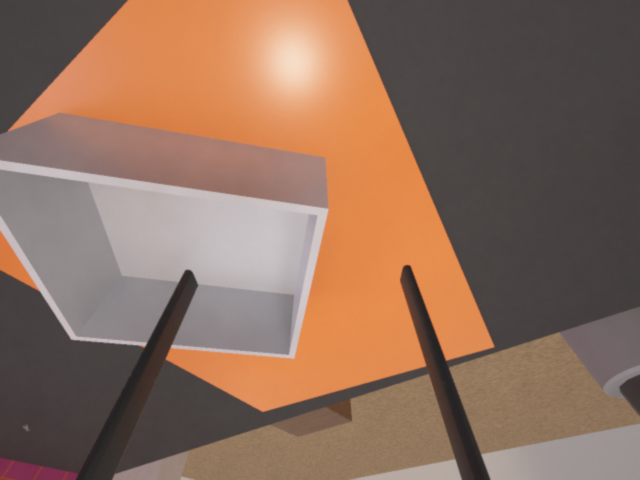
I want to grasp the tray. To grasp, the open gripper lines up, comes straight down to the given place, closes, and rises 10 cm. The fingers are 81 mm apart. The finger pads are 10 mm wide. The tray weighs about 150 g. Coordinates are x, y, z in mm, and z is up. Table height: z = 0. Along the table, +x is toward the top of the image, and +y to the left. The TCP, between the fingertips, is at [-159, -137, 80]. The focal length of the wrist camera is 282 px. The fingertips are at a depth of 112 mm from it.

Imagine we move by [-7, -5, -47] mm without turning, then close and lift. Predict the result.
It's held firmly, and lifts cleanly.

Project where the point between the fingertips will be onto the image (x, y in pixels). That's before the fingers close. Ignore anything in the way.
[311, 221]

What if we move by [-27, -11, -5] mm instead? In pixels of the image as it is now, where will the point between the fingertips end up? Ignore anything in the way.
[324, 307]

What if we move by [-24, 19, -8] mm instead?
[261, 300]

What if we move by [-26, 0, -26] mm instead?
[303, 274]

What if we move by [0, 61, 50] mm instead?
[49, 418]

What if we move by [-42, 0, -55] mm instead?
[306, 259]

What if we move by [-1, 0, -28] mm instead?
[301, 234]

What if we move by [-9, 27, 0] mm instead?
[234, 290]

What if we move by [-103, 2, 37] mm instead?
[300, 467]
